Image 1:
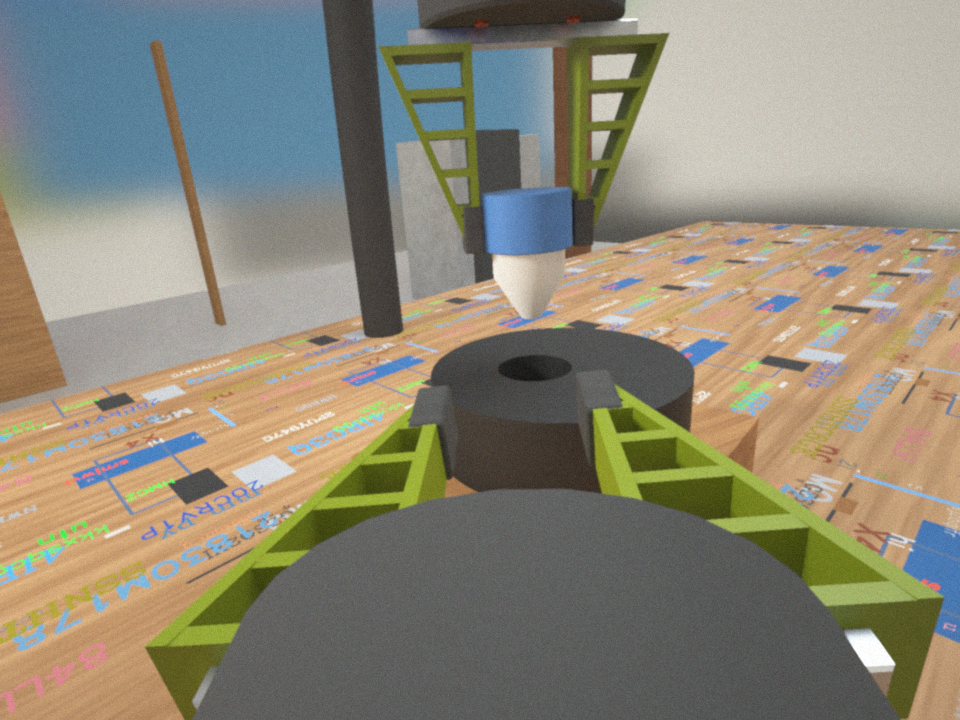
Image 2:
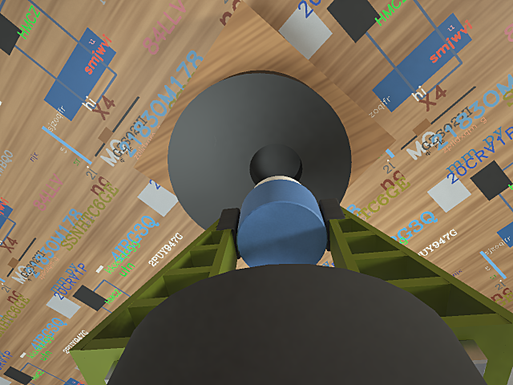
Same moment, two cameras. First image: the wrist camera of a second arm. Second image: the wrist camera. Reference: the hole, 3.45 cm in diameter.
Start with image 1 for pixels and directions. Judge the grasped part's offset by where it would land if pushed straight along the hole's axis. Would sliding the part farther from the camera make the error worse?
Yes
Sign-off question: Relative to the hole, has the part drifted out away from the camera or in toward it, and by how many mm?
Out away from the camera, 3.5 mm
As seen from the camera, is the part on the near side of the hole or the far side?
far
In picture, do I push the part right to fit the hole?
Yes
